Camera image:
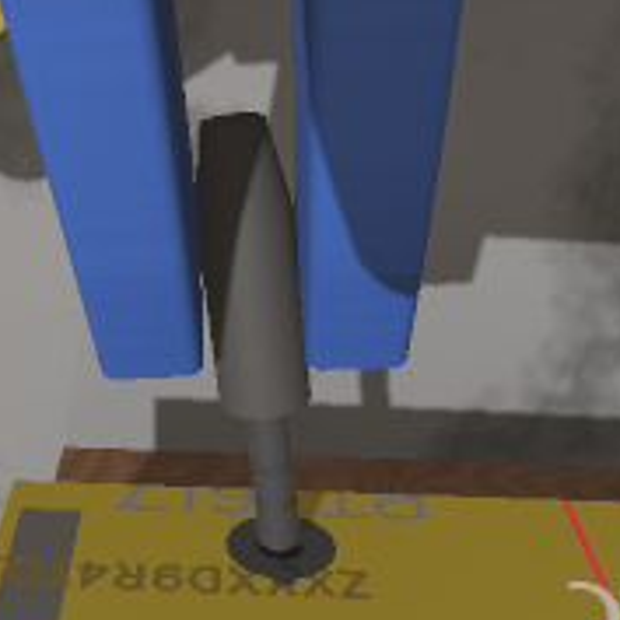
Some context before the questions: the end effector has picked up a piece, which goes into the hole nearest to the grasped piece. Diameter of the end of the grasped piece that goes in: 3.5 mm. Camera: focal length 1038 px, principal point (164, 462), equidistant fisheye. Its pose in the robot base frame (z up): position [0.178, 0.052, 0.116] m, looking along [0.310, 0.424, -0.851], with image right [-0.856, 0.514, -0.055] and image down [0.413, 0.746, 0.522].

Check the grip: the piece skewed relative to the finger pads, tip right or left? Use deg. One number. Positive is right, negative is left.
+3
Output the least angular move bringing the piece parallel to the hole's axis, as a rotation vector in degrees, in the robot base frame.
[-1, 1, -9]
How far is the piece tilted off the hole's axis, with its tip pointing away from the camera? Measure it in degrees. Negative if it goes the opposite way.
-1
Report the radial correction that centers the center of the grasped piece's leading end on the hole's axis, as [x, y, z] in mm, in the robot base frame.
[-0.1, 0.1, -0.1]
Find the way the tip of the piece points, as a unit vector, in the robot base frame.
[0.39, 0.92, 0.02]
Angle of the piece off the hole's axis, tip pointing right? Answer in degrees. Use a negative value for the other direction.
+9
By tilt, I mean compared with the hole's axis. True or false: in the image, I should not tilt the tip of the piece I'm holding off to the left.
False
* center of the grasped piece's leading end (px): (280, 543)
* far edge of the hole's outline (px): (282, 531)
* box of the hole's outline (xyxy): [257, 531, 305, 560]
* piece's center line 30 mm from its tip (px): (242, 203)
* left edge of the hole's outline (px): (257, 543)
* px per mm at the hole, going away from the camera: 6.8
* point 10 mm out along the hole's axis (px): (290, 445)
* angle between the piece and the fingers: 33 degrees
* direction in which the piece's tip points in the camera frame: [0.14, 0.86, 0.49]
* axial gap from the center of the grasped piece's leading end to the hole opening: 0.3 mm
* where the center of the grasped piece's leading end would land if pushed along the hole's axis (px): (279, 546)
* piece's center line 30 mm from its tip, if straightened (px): (306, 204)
